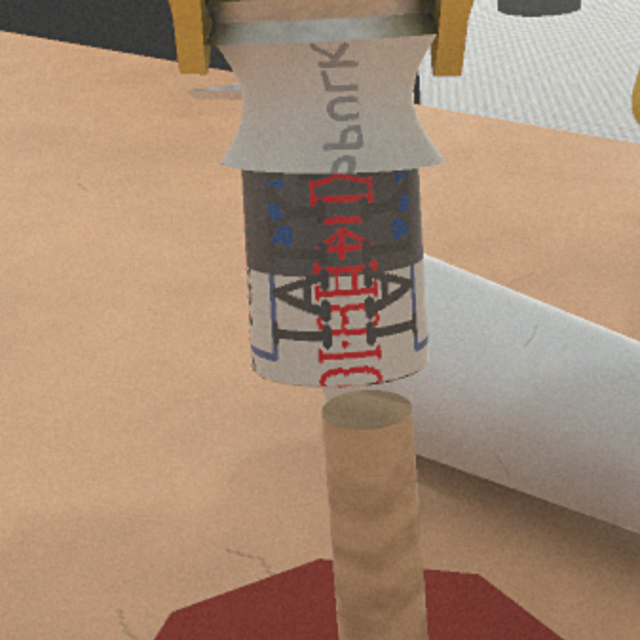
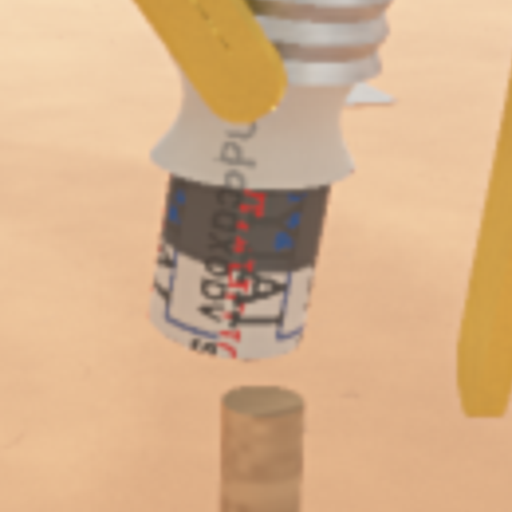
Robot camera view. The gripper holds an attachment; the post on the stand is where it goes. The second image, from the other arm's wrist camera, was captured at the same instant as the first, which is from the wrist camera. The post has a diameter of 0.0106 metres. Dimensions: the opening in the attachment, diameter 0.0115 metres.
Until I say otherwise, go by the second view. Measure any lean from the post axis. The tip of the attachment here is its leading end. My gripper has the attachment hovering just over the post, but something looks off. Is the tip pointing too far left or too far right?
Too far left.
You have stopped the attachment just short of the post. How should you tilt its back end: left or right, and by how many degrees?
Left, 8°
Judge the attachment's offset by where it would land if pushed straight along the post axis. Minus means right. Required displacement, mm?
-5.2 mm
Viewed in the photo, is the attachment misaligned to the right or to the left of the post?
Left
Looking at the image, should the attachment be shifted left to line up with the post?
No
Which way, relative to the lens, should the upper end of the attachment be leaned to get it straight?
Away from the lens
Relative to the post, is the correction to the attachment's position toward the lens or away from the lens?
Toward the lens
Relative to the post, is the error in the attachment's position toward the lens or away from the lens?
Away from the lens
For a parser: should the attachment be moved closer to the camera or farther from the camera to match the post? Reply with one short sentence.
It should be moved closer to the camera.
